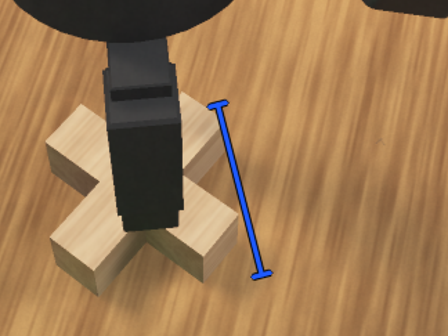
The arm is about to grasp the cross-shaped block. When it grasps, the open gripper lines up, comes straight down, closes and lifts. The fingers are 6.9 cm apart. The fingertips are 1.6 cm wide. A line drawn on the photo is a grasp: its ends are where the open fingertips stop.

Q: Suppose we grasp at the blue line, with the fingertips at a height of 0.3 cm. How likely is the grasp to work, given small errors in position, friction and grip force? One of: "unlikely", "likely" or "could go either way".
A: unlikely
